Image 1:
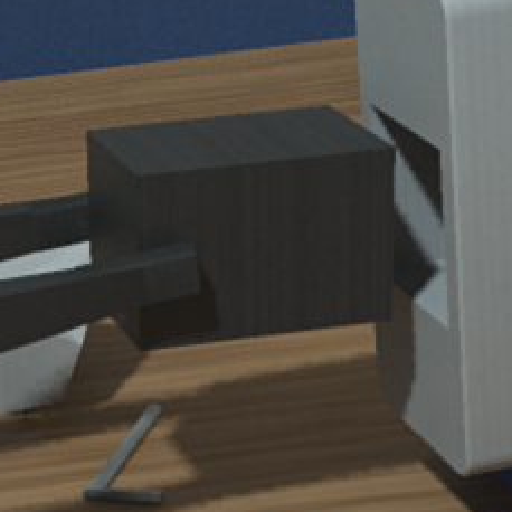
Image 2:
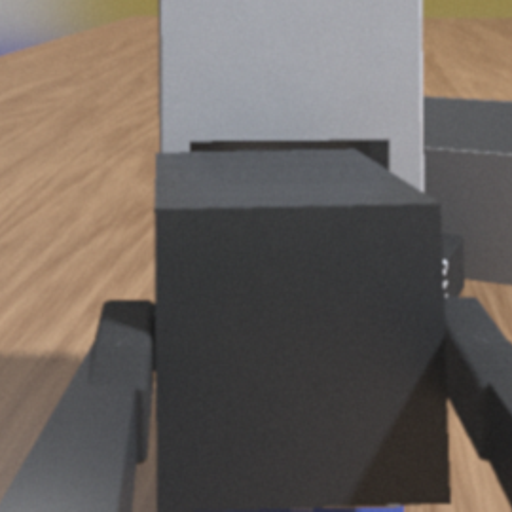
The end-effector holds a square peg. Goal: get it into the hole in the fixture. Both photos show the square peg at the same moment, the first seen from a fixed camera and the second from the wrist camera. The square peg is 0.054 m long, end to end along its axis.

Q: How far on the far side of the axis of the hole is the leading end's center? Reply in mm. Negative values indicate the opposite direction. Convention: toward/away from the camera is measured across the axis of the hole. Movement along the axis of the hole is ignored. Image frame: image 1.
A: 6.5

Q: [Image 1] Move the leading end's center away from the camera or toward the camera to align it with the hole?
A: Toward

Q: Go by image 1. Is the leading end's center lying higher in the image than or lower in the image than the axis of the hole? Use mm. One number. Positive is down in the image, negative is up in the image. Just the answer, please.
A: -2.6

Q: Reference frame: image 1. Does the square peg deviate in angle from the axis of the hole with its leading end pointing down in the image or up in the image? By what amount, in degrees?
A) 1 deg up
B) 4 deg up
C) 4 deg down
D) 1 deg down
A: C

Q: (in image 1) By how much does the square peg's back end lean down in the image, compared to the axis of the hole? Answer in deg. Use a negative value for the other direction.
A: -4

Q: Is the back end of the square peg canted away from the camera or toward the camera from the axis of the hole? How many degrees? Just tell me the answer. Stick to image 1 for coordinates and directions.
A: Toward, 3 deg

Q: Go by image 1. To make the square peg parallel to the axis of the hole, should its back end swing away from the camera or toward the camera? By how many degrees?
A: Away, 3 deg

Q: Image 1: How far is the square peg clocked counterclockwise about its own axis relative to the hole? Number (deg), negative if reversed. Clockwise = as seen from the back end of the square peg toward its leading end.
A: 0
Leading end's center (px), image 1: (359, 210)
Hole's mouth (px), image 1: (408, 213)
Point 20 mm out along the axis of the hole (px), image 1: (317, 230)
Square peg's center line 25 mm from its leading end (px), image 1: (246, 223)
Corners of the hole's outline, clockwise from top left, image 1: (369, 103), (440, 149), (448, 329), (379, 271)
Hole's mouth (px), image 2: (290, 240)
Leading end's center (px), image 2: (257, 253)
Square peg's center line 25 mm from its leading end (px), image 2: (273, 291)
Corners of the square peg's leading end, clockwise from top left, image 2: (155, 152), (354, 149), (360, 354), (157, 359)
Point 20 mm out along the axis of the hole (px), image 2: (304, 275)
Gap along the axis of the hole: 8.1 mm
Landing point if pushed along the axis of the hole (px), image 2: (254, 239)
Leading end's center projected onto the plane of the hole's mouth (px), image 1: (395, 203)
